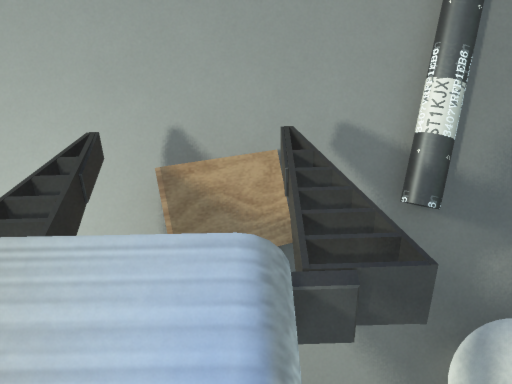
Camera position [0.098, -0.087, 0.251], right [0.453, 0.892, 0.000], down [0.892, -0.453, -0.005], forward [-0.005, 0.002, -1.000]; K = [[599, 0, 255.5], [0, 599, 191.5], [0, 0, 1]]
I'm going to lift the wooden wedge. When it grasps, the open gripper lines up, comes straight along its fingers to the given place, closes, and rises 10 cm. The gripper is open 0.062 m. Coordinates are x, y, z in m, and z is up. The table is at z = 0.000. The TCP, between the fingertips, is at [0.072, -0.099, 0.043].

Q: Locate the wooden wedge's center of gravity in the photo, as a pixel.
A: [214, 209]
